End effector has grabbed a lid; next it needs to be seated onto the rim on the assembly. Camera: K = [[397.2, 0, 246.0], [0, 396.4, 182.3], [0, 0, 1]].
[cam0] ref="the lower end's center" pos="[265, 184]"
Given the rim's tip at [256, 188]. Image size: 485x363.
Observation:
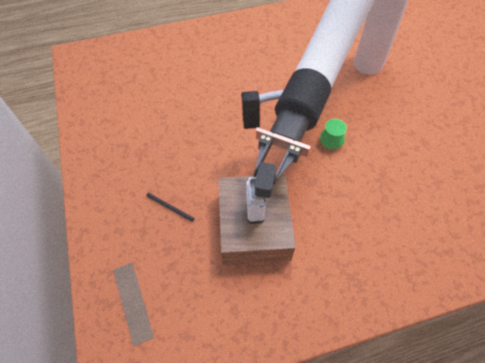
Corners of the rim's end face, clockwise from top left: [248, 177], [261, 176], [264, 199], [250, 200]
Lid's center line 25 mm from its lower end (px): [265, 175]
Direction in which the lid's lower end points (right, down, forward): [0.01, 0.51, 0.86]
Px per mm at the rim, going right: 0.7
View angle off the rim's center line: 29 degrees
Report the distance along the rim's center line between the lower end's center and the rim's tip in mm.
Hard to tell from this far: about 0 to 40 mm. A closer look would settle it.
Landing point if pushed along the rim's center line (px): [264, 185]
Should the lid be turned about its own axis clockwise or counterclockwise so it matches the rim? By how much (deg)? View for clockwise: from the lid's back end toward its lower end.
Counterclockwise, 16 degrees
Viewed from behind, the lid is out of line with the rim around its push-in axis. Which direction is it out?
Clockwise
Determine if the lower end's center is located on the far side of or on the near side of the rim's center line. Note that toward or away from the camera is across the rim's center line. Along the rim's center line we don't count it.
Far side
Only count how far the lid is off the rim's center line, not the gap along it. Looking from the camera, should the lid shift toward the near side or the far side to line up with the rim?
Near side
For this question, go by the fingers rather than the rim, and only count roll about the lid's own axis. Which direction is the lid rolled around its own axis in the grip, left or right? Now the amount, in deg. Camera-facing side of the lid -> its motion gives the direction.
Right, 12 degrees
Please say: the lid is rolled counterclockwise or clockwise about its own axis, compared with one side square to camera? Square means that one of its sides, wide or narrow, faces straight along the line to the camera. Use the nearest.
Clockwise
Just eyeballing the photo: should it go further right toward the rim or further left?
It should go further left.
